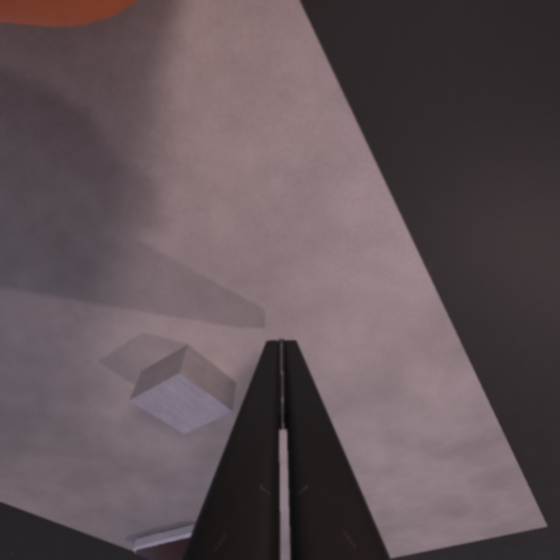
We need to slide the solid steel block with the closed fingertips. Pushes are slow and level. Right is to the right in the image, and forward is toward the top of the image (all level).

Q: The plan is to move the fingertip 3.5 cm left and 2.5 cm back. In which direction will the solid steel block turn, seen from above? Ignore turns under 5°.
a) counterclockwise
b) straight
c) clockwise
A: b
